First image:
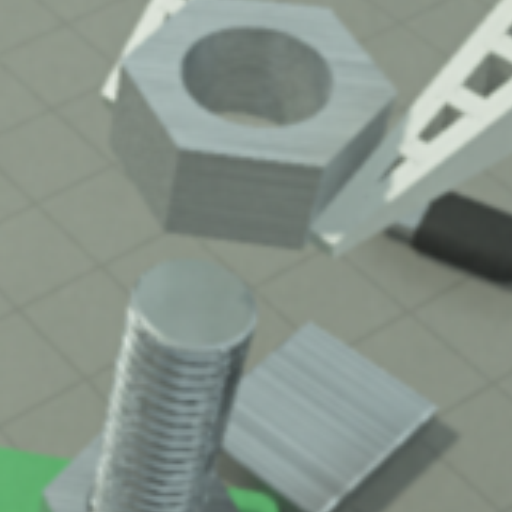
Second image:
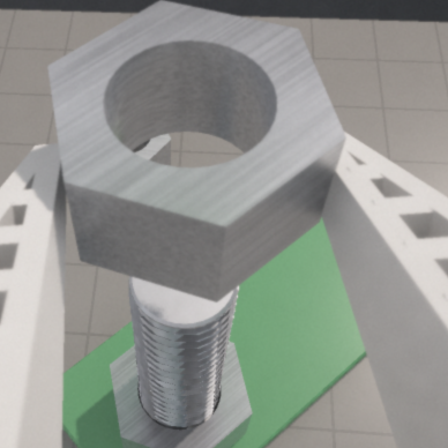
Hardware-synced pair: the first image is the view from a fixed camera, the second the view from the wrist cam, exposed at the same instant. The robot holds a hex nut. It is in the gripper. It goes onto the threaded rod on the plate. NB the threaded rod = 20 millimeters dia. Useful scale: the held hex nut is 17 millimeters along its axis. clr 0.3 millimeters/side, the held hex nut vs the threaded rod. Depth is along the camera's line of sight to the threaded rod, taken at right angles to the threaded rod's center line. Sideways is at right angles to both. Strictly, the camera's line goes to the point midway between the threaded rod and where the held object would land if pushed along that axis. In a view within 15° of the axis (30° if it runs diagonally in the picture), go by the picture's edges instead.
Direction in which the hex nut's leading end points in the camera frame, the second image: [0.04, 0.54, 0.84]
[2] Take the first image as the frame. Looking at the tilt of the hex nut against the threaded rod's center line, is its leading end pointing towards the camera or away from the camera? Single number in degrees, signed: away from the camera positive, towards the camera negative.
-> 1
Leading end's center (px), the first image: [237, 161]
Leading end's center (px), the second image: [186, 187]
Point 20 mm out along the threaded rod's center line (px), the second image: [185, 213]
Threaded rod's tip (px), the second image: [183, 276]
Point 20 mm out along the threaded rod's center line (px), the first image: [216, 213]
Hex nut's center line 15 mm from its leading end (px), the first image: [254, 86]
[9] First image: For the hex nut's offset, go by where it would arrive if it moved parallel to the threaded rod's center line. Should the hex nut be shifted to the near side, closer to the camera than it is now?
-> Yes
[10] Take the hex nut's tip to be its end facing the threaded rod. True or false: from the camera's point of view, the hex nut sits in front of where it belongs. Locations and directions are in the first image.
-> False
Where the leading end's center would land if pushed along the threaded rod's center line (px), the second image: [183, 286]
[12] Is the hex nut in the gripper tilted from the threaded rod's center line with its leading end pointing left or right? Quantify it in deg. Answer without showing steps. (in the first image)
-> Right, 1°
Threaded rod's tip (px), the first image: [194, 301]
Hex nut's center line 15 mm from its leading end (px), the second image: [189, 111]
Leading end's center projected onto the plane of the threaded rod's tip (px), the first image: [204, 296]
